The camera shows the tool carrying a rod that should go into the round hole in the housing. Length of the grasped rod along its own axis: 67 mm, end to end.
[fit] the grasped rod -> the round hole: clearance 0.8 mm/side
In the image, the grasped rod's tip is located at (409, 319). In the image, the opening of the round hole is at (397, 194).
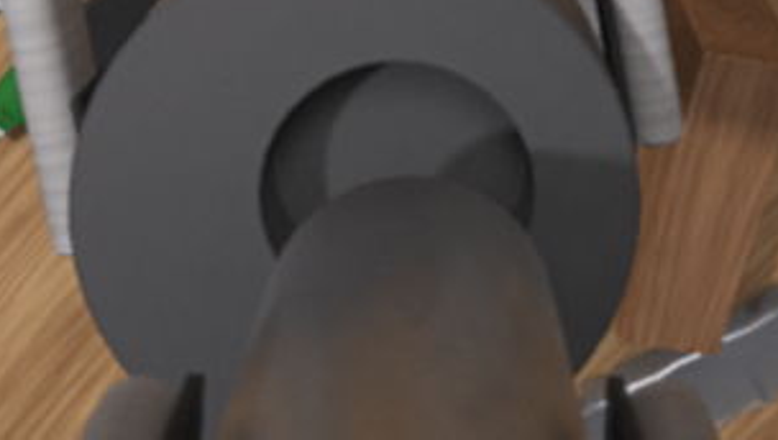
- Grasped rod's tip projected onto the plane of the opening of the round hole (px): (413, 250)
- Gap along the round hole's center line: 17.5 mm
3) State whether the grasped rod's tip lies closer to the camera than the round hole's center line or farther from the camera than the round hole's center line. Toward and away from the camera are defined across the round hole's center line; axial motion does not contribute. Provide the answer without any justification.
Farther
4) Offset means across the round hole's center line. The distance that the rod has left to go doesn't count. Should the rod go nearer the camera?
Yes
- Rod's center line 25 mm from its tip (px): (405, 419)
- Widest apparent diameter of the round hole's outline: 277 px
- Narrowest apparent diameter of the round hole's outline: 262 px
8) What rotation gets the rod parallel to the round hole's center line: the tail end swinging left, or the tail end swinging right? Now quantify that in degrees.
0 degrees
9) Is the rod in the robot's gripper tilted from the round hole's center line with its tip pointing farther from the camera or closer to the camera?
Farther
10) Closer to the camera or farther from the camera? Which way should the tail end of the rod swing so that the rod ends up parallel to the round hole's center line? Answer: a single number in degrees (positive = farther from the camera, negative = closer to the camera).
+6
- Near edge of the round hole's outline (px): (407, 60)
